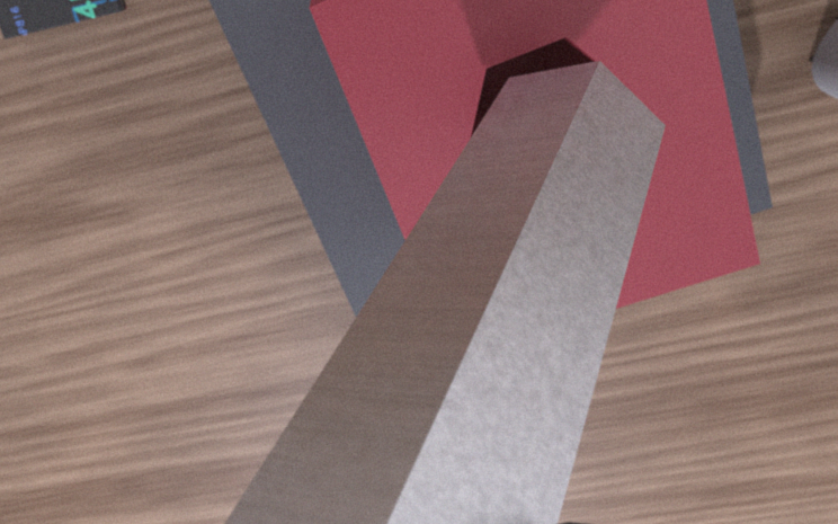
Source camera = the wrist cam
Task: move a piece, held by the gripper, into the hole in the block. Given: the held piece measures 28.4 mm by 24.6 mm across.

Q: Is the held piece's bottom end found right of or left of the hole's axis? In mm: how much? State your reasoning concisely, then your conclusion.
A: Tip at [570, 137], hole at [545, 116]
Gap along the axis ≈ 14.4 mm
Pushed straight in, it lands at [548, 111]
Its miss has a component of 2.2 px right
Scale that way ≈ 5.57 px/mm
Offset = 2.2 / 5.57 = 0.4 mm
Answer: right, 0.4 mm
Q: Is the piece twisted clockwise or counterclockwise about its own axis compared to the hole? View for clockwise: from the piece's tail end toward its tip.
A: clockwise
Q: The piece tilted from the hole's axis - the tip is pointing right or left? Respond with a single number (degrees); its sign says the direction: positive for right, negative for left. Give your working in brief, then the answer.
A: Tip at [570, 137]
50 mm back along its center line: [479, 341]
If it were straight, that would be at [707, 295]
The difference has a component of 194.8 px left
At about 9.19 px/mm, that's 194.8 / 9.19 = 21.2 mm
Its tail end leans asin(21.2 / 50) = 25° that way, so its tip points right
Answer: 25
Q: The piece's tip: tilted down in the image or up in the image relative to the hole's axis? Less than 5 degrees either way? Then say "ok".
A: up
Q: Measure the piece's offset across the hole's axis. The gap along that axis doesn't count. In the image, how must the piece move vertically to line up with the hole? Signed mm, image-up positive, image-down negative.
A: -0.8 mm
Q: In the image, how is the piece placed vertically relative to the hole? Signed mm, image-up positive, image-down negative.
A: +0.8 mm
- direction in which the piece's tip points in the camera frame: [0.47, -0.55, 0.69]
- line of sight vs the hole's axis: 23 degrees
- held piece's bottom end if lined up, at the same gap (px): [567, 142]
